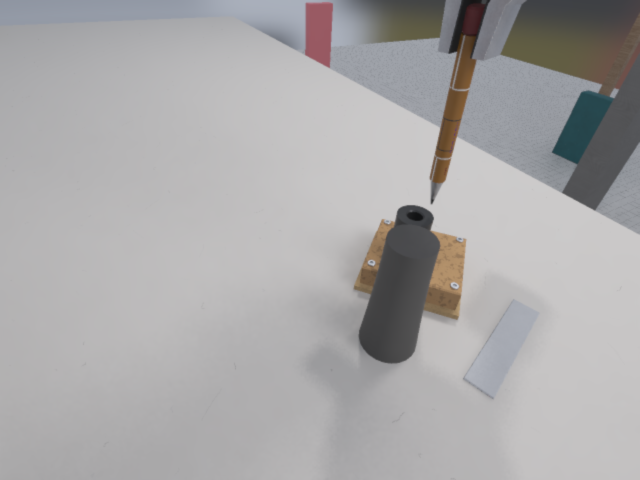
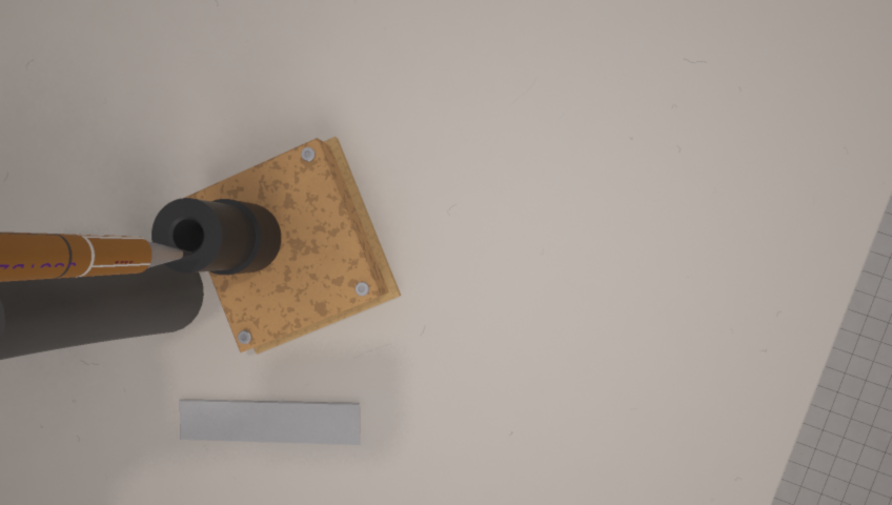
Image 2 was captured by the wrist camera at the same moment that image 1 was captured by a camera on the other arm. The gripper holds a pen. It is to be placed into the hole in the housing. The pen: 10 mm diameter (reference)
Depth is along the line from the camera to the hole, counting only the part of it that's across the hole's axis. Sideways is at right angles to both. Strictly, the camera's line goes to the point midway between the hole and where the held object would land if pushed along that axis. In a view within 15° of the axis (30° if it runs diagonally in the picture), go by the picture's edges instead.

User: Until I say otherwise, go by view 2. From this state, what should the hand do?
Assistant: Tilt the pen's rear end 5.2° closer to the camera, pivoting on its leading end. Shift the pen 5.9 mm up in the image and 7.5 mm farther from the camera. Then push it straight in.
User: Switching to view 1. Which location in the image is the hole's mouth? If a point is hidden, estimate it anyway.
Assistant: (415, 215)
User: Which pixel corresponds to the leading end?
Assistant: (431, 204)
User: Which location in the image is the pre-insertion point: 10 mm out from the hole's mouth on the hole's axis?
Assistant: (418, 203)
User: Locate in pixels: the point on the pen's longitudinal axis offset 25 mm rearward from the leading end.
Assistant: (439, 172)
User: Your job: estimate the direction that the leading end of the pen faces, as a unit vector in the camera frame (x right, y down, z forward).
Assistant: [0.03, 0.72, 0.69]
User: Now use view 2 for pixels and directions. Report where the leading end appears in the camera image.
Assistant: (191, 253)
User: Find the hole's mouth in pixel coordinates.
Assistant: (186, 235)
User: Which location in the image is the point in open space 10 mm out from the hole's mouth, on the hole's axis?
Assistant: (165, 234)
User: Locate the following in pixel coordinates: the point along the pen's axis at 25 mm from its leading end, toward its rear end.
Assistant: (121, 254)
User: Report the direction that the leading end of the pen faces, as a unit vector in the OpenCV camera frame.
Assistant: [0.19, -0.01, 0.98]
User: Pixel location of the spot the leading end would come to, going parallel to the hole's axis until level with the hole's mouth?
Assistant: (207, 253)
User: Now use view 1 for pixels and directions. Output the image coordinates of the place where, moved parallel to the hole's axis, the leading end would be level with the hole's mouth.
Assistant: (428, 214)
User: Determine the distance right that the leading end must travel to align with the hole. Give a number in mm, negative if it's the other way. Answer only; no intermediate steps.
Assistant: -8.3
